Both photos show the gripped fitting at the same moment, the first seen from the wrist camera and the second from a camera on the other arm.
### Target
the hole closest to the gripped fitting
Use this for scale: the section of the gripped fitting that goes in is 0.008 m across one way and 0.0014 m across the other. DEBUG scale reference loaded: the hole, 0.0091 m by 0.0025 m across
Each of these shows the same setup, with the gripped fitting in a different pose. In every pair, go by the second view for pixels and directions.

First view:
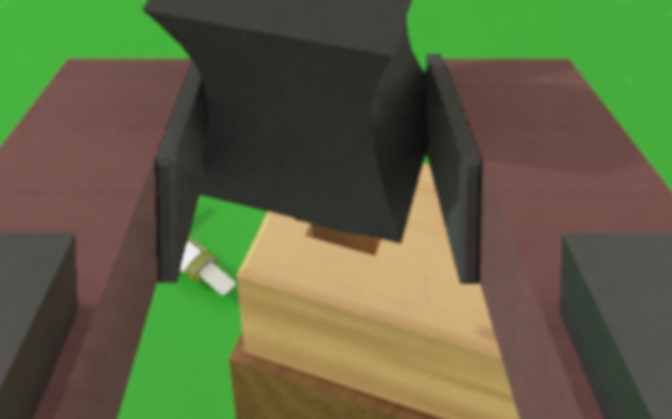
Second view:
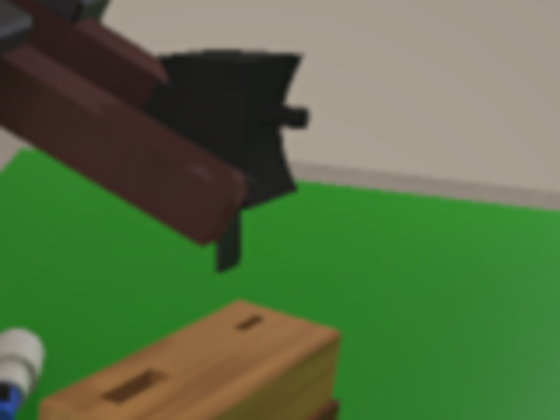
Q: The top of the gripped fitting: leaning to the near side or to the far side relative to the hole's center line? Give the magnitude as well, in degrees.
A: far side, 4°

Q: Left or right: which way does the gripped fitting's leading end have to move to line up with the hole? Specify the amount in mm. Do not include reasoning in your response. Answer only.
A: right, 5.5 mm

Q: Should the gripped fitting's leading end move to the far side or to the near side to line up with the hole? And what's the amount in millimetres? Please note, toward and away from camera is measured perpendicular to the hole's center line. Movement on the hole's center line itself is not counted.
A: near side, 2.3 mm

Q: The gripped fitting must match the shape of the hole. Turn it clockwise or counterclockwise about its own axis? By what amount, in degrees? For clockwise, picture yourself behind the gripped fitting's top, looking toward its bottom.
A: clockwise, 2°

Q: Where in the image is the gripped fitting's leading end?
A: (227, 268)

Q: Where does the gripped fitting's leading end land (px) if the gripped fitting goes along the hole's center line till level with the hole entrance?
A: (222, 315)

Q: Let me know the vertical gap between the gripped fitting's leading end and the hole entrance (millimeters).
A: 9.7 mm

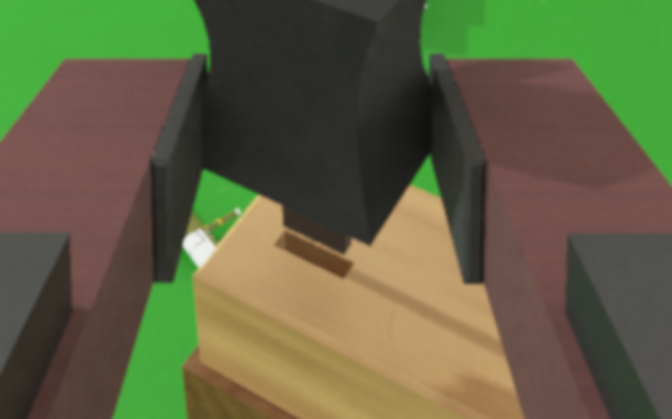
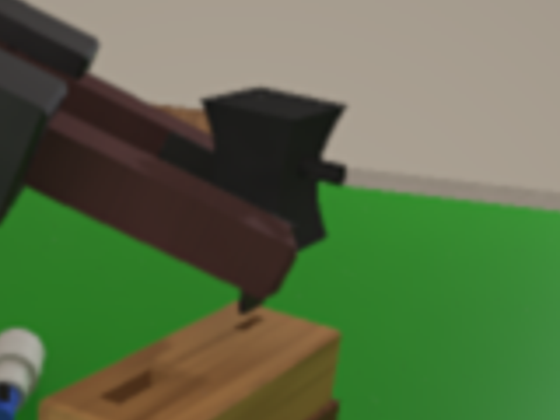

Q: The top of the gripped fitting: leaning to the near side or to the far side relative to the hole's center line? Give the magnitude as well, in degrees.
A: 0°

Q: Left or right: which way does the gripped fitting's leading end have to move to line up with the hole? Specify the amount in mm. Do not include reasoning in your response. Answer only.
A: right, 0.2 mm

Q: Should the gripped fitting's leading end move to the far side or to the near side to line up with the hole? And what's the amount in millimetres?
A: far side, 0.3 mm

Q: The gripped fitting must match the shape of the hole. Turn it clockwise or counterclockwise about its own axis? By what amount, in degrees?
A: 0°

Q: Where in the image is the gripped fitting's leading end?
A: (250, 309)

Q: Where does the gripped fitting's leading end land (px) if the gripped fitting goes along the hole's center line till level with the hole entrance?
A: (248, 323)

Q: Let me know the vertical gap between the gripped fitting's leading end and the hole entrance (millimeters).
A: 3.0 mm

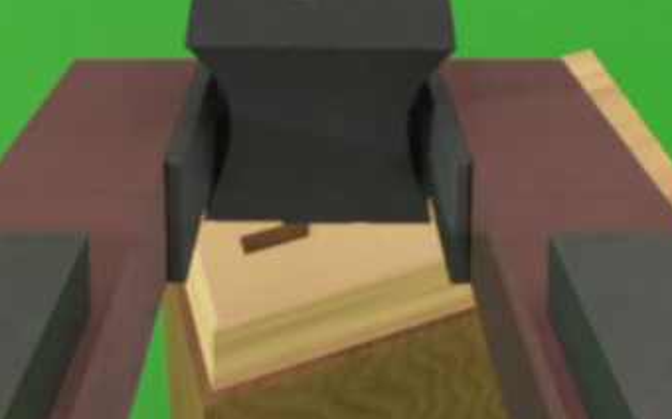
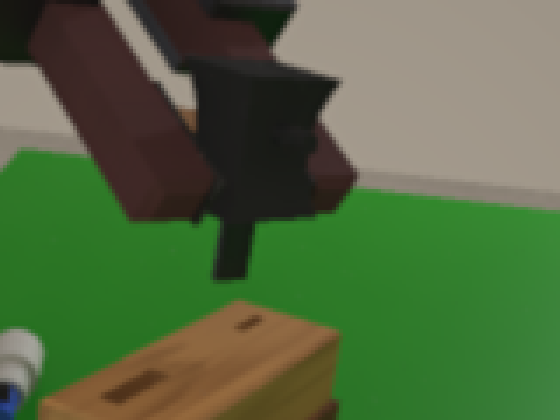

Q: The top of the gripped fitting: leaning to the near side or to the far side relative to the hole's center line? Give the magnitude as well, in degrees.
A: far side, 2°

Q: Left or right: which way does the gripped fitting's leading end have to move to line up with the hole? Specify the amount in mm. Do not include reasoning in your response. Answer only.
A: right, 4.9 mm

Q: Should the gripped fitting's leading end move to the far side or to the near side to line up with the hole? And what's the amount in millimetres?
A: far side, 0.8 mm

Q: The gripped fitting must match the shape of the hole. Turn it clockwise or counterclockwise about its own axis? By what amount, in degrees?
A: counterclockwise, 20°

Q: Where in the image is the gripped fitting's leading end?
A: (229, 279)

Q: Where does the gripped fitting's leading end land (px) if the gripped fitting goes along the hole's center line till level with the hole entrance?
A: (224, 321)

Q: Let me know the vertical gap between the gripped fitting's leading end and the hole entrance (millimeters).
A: 8.6 mm

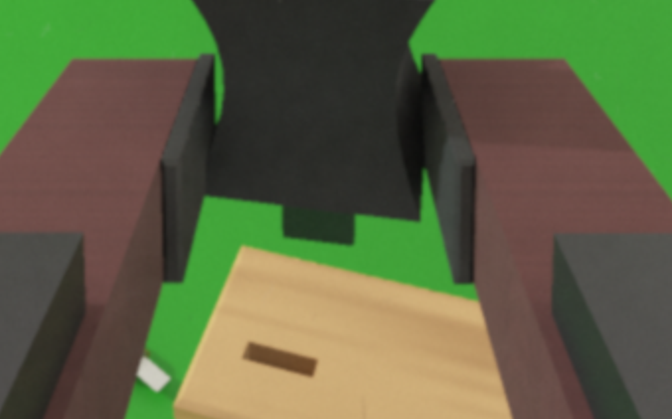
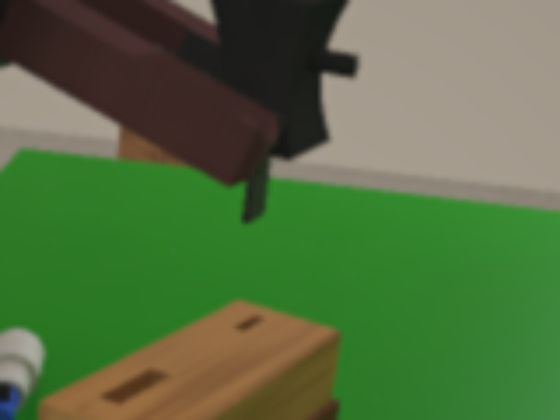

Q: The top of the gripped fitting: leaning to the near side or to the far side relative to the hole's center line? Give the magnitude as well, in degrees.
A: 0°

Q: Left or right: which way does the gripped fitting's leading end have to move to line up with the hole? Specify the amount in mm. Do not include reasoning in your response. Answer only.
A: right, 1.8 mm

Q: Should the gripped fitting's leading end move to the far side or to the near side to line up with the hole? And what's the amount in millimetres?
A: far side, 4.5 mm

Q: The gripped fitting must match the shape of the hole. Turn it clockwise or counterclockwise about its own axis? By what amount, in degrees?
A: clockwise, 7°

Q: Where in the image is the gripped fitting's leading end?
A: (253, 218)

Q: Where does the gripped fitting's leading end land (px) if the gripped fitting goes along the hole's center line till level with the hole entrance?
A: (239, 330)

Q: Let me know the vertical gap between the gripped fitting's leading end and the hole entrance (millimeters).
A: 22.2 mm

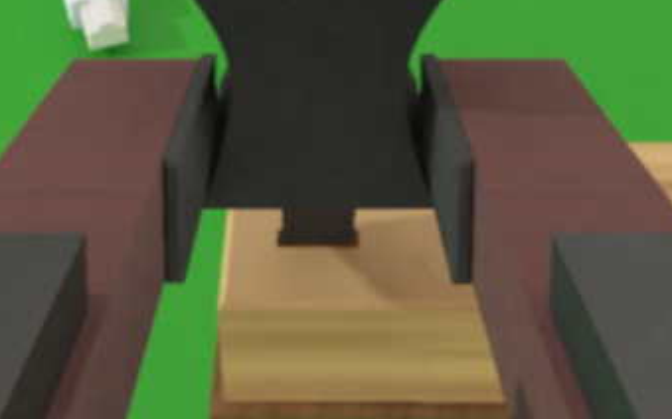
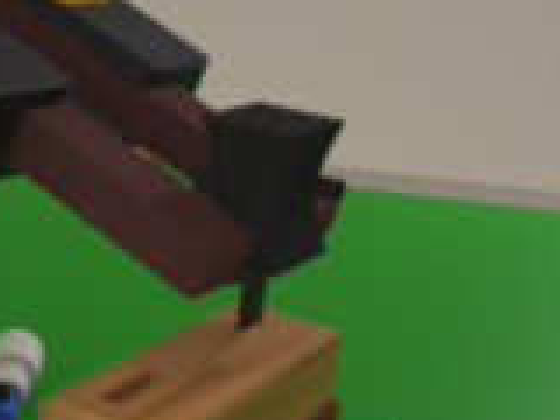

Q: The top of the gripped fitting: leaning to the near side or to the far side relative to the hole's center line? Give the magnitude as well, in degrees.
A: 0°

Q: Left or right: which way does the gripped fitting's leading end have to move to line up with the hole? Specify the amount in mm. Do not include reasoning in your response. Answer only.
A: 0.0 mm

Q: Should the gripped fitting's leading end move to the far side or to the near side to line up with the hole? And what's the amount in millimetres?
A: 0.0 mm

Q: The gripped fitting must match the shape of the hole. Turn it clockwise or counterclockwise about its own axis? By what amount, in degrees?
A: 0°

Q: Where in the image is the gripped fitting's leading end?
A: (249, 322)

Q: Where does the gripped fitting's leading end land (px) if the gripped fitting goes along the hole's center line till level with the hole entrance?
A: (249, 323)

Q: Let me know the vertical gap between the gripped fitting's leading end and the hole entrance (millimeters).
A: 0.1 mm
